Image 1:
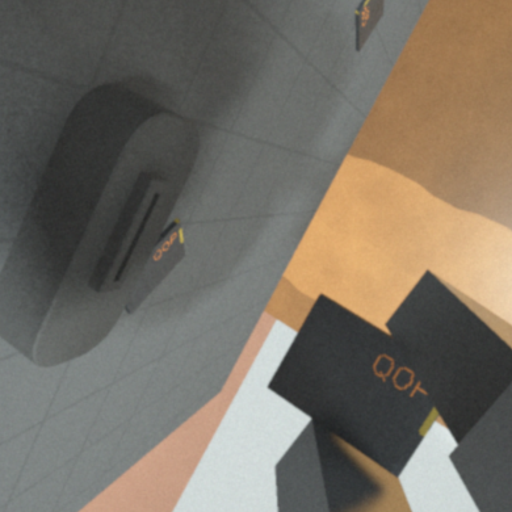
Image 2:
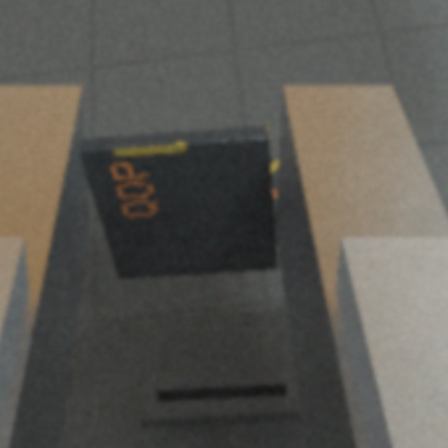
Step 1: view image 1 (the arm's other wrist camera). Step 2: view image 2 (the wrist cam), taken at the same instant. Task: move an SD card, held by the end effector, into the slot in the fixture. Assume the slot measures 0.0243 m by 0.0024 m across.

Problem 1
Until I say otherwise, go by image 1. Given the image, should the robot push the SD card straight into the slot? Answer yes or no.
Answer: Yes. It's lined up and straight, so guide it straight in.

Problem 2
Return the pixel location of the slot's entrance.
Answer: [136, 238]

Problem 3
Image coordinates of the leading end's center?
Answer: [293, 340]

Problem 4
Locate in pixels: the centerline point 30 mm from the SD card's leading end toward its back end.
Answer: [420, 422]

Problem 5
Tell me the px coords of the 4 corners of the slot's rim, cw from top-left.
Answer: [155, 193], [160, 193], [118, 280], [112, 281]

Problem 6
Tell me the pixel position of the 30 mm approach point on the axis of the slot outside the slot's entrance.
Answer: [238, 304]

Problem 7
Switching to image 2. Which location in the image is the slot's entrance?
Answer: [221, 392]

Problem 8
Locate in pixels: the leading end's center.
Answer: [198, 269]

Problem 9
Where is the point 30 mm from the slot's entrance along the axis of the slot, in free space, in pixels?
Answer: [207, 315]

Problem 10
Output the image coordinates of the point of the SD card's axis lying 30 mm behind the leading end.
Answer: [174, 147]

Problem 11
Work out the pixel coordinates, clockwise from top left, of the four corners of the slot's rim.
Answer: [157, 390], [286, 383], [287, 395], [156, 402]

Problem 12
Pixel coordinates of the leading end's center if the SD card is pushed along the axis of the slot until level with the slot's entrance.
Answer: [221, 393]

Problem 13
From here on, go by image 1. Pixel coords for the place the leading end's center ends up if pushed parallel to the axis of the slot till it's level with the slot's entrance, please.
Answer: [136, 238]

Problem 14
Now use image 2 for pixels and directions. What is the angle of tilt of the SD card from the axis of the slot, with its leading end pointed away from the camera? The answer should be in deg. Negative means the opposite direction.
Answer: 0
